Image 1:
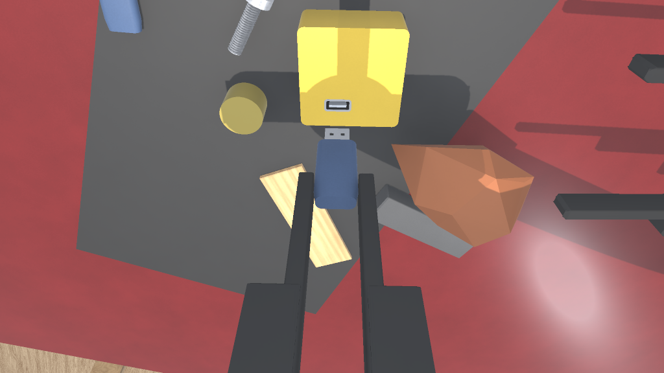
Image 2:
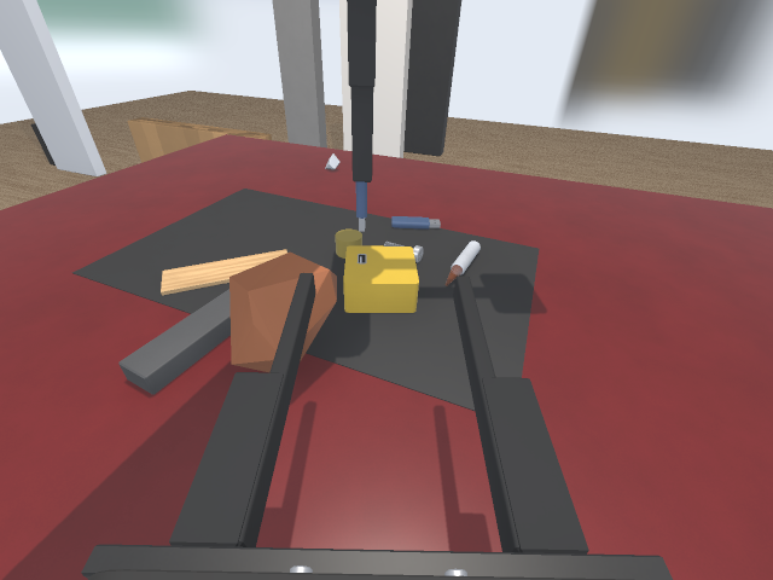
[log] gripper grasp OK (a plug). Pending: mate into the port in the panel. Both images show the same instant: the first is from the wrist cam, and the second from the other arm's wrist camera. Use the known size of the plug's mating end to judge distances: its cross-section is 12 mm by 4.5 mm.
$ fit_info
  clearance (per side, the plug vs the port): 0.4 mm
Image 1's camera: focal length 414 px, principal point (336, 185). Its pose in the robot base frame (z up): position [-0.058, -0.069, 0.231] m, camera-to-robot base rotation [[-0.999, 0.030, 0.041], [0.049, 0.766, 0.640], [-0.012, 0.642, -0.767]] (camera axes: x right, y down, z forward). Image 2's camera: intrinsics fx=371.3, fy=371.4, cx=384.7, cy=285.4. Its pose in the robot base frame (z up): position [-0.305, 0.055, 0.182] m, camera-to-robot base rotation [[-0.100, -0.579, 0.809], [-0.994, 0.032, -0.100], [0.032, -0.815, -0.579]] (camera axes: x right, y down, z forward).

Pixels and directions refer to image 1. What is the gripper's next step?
It's lined up and straight, so slide it straight in.
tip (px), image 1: (337, 131)
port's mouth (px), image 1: (337, 105)
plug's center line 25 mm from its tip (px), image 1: (336, 161)
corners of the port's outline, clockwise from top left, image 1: (326, 101), (349, 101), (349, 109), (326, 109)
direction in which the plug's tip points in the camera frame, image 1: [0.01, -0.65, 0.76]
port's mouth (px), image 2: (362, 258)
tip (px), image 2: (362, 228)
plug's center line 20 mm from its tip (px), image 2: (361, 203)
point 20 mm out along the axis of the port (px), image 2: (361, 236)
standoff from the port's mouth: 27.0 mm
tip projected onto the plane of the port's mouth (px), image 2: (362, 258)
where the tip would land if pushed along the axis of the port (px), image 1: (337, 105)
